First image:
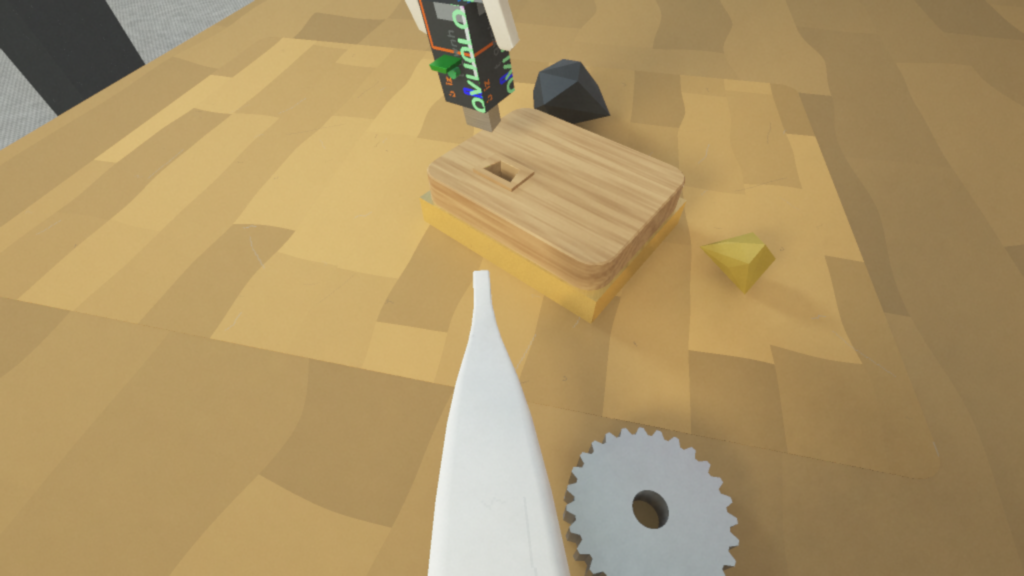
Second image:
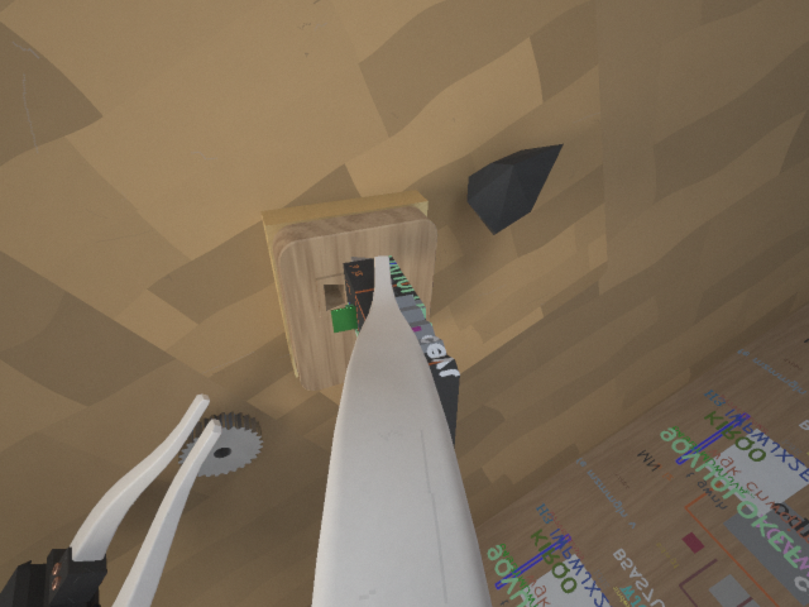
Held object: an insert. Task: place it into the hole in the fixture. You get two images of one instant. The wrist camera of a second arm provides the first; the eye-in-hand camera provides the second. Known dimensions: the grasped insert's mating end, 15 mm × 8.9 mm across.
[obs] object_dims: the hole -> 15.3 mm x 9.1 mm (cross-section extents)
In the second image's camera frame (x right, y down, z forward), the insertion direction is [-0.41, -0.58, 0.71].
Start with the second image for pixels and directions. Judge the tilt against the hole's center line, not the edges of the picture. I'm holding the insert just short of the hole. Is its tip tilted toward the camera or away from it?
Away from the camera.

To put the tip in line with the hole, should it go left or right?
left

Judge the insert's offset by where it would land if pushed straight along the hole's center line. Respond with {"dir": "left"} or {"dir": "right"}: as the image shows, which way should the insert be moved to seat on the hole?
{"dir": "left"}

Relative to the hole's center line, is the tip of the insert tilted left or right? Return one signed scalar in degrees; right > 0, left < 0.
3

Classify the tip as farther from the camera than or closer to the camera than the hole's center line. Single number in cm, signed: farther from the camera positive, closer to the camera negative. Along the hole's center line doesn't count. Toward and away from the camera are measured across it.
-1.40
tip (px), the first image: [485, 123]
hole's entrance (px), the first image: [503, 169]
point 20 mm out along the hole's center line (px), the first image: [502, 127]
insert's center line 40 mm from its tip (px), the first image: [465, 25]
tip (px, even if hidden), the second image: [362, 270]
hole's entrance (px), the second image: [335, 296]
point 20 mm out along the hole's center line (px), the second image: [348, 323]
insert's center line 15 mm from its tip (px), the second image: [370, 287]
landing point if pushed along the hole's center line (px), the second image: [355, 258]
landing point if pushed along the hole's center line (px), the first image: [486, 144]

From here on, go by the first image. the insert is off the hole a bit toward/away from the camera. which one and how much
away, 19.9 mm

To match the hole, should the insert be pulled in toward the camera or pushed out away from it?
Pulled in
